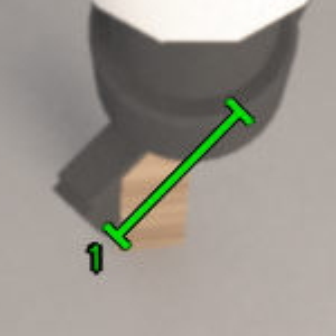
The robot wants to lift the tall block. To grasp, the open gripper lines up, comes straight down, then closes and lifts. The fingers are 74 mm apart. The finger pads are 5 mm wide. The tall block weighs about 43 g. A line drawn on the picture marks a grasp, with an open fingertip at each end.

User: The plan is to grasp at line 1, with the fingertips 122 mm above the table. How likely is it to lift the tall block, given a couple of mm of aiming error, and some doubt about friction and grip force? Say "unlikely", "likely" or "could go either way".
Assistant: unlikely
